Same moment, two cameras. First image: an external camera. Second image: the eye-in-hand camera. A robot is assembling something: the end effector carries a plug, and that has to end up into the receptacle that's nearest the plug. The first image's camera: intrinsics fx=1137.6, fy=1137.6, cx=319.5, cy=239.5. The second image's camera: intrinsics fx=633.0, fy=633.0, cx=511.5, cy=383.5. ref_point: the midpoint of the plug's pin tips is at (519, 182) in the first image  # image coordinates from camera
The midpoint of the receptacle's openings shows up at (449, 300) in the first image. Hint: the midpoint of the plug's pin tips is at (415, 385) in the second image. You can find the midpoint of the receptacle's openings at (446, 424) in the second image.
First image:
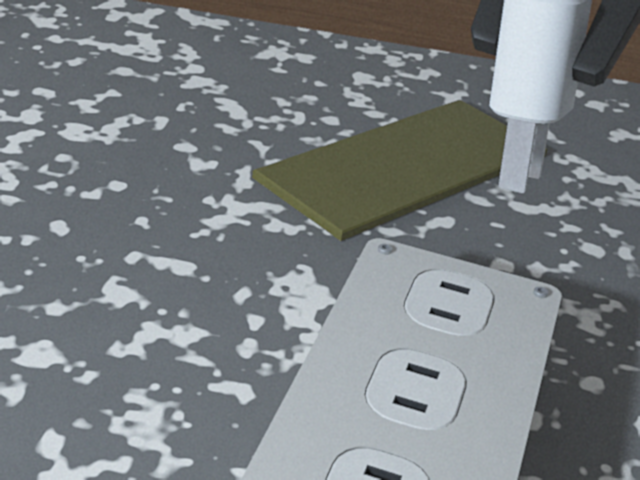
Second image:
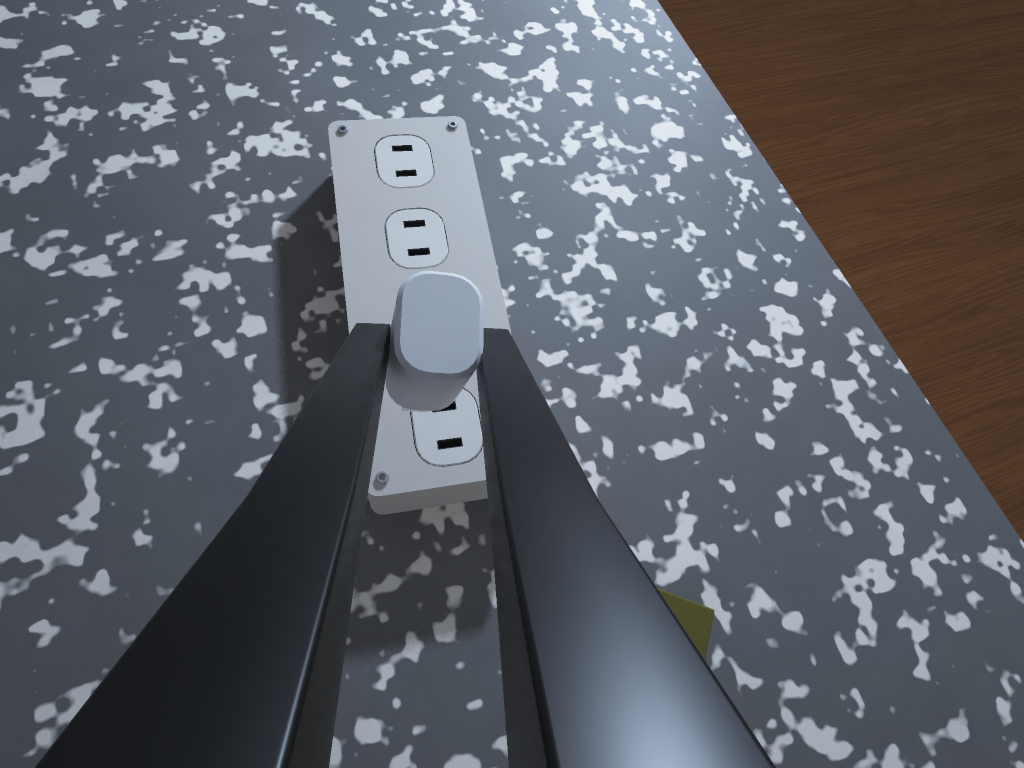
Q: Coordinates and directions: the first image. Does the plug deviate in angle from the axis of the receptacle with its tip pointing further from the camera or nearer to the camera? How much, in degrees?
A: Nearer, 10.5 deg
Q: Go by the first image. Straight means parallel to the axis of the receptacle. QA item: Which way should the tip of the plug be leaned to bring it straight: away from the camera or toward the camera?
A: The tip should be leaned 10.5° away from the camera.
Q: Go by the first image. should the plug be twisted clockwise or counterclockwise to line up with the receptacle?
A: counterclockwise
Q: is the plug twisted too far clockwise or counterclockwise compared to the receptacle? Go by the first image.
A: clockwise
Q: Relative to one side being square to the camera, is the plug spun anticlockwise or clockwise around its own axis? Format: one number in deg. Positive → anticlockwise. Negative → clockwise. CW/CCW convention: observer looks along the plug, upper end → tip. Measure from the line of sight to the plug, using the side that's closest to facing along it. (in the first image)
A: -14.1
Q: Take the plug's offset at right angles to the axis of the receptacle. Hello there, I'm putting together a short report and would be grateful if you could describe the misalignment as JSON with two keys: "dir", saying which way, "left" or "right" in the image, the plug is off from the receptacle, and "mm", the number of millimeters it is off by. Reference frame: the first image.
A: {"dir": "right", "mm": 10.0}
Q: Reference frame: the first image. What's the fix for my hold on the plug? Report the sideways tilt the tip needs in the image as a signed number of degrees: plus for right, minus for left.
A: -4.7°
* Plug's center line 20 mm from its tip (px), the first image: (532, 103)
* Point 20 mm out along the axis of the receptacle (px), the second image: (449, 400)
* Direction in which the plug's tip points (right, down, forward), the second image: [-0.25, 0.26, 0.93]
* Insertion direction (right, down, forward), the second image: [-0.13, 0.42, 0.90]
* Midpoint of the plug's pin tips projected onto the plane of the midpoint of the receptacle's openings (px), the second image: (416, 435)
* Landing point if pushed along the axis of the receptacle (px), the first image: (488, 306)
